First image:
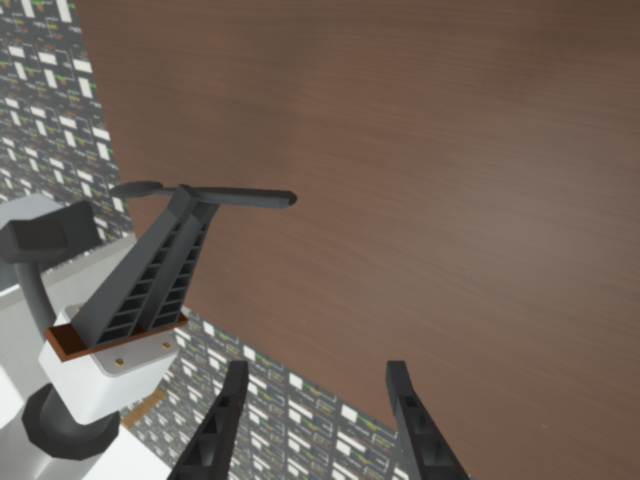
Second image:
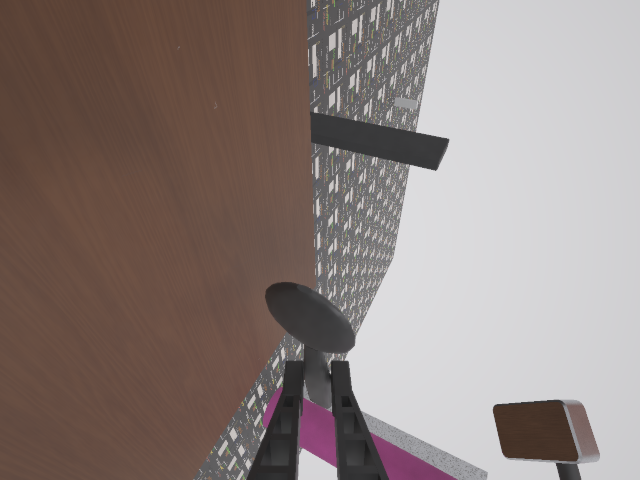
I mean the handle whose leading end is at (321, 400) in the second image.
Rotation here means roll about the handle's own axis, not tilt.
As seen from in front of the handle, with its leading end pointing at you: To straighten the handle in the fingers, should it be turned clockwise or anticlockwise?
clockwise

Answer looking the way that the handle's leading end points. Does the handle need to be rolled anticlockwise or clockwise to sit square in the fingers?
anticlockwise

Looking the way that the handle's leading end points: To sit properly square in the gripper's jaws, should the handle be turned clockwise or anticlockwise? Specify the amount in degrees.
anticlockwise, 26 deg

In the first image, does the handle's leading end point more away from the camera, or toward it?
toward
